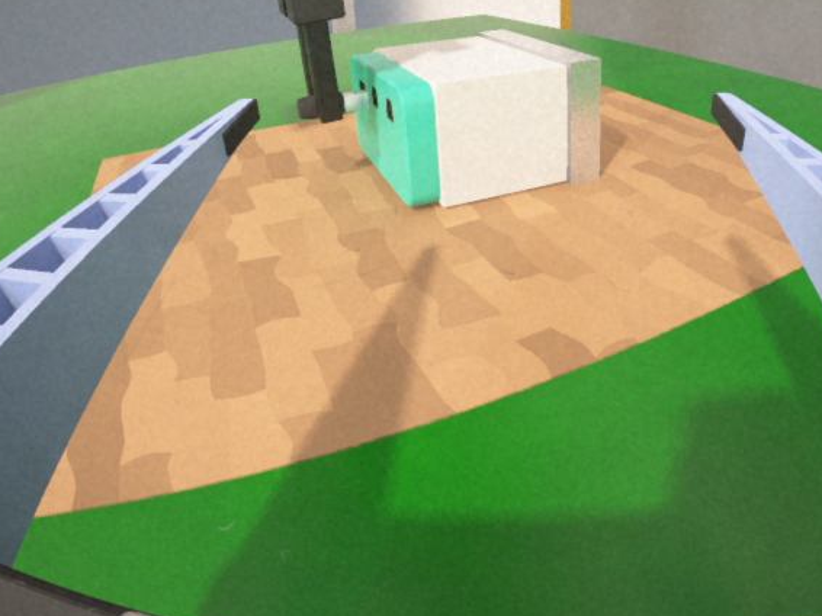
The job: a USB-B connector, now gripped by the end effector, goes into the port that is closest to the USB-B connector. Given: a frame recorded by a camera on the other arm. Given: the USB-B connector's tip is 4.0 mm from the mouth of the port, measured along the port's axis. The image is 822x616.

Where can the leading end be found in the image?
[367, 98]

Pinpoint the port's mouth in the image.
[374, 97]

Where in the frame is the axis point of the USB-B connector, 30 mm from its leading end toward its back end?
[304, 108]

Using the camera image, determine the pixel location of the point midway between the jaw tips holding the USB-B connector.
[325, 111]

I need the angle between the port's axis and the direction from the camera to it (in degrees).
77.1°

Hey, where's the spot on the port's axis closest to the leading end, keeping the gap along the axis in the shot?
[366, 98]

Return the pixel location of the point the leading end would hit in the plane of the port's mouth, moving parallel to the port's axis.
[375, 97]

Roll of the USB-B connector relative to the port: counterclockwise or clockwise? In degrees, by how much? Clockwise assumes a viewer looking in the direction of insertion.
Hard to tell from this view: somewhere between 19.0° clockwise and 20.0° counterclockwise. I'd look again from closer, or from another side.

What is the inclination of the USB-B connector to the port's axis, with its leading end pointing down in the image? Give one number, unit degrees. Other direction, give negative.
0.4

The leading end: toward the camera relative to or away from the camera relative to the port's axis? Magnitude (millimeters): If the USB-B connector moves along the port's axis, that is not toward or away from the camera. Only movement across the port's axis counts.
Can't tell exactly from this view: probably between 3.0 mm toward and 10.0 mm away. I'd look again from closer, or from another side.

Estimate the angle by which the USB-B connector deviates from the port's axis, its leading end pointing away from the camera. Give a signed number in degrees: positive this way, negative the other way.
3.0
